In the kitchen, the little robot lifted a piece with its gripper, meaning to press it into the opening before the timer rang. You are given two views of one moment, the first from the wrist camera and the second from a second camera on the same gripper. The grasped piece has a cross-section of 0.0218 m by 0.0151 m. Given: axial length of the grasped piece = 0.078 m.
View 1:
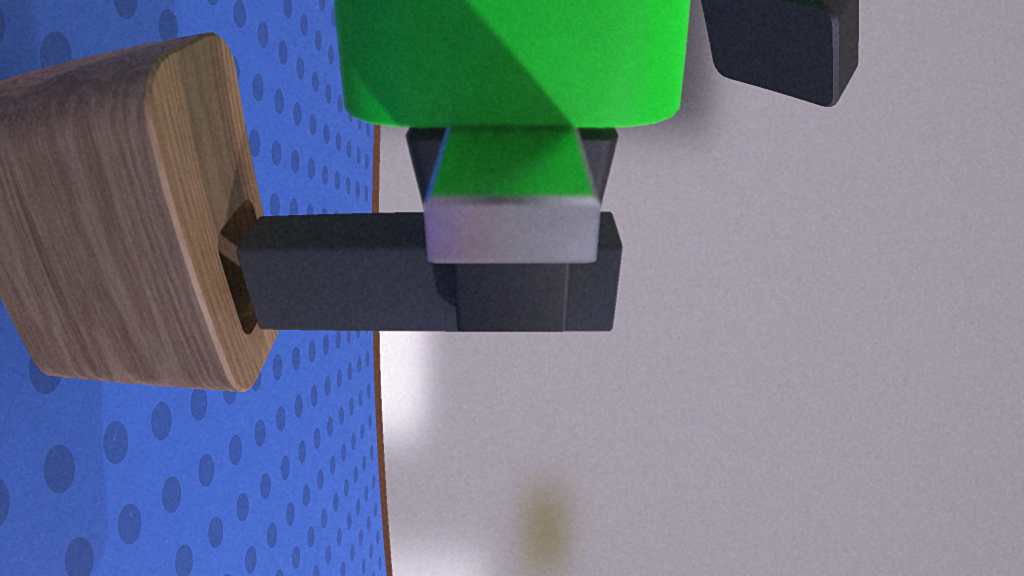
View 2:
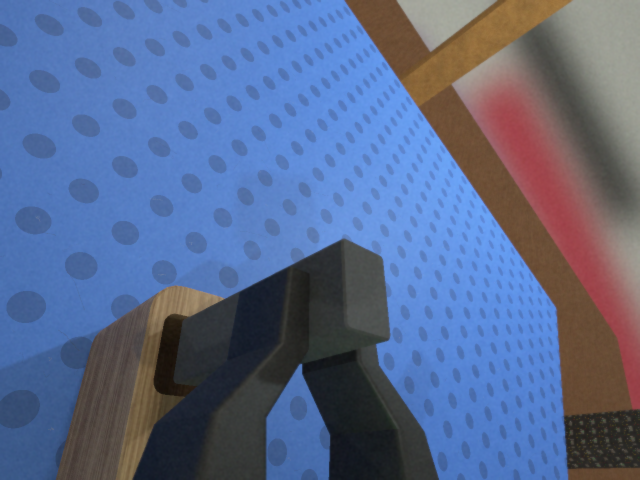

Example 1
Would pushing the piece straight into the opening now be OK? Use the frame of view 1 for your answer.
Yes. It's lined up and straight, so slide it straight in.

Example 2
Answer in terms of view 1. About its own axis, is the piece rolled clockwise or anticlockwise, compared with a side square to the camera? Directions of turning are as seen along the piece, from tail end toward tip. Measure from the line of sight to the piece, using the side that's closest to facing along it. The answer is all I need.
anticlockwise
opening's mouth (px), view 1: (247, 267)
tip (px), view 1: (258, 272)
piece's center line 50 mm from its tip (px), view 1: (480, 271)
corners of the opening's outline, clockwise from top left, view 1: (250, 192), (274, 290), (246, 342), (214, 238)
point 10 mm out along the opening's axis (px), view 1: (286, 266)
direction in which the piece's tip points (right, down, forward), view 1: [-1.00, 0.00, 0.00]
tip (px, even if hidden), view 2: (197, 353)
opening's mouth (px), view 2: (187, 355)
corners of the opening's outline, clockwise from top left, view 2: (165, 311), (217, 323), (208, 399), (151, 393)
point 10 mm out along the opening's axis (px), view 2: (201, 349)
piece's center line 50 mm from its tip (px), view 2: (289, 318)
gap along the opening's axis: 3.6 mm
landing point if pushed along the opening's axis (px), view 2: (192, 355)
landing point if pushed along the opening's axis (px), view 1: (244, 273)

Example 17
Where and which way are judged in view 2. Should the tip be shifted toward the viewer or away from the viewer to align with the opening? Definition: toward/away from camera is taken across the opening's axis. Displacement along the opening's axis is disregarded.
toward

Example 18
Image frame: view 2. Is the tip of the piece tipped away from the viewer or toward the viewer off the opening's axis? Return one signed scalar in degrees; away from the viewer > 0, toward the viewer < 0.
0
